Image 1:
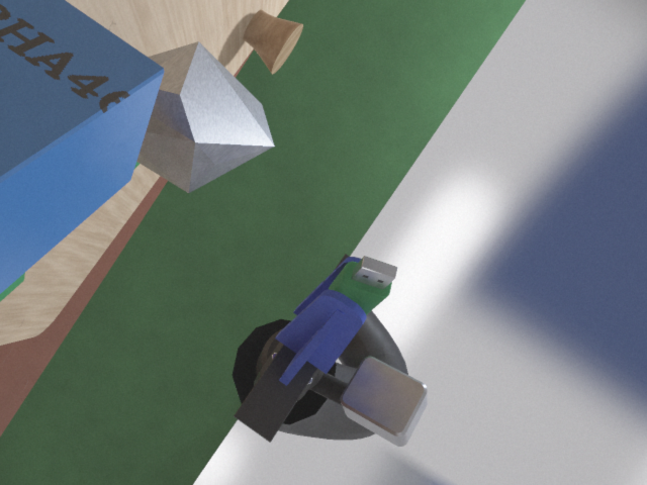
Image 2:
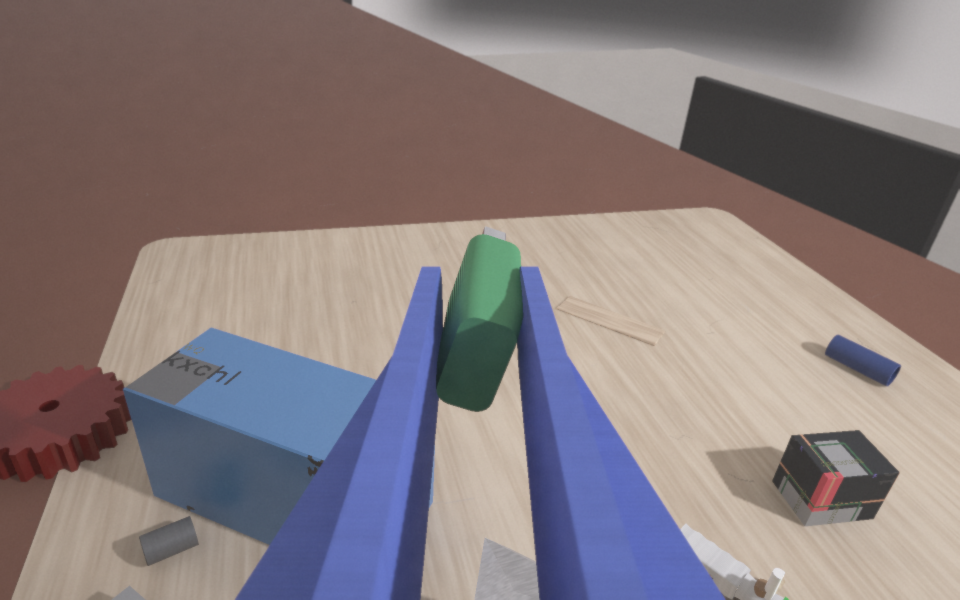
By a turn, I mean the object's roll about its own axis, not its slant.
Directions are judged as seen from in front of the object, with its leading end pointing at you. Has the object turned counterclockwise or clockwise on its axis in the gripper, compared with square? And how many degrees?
18° counterclockwise
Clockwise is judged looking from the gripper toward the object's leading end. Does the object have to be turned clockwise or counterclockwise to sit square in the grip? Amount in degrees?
18° counterclockwise
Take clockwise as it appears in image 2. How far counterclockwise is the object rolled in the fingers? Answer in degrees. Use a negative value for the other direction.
-18
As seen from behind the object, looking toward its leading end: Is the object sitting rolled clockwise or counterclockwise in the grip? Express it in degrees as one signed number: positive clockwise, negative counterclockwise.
18
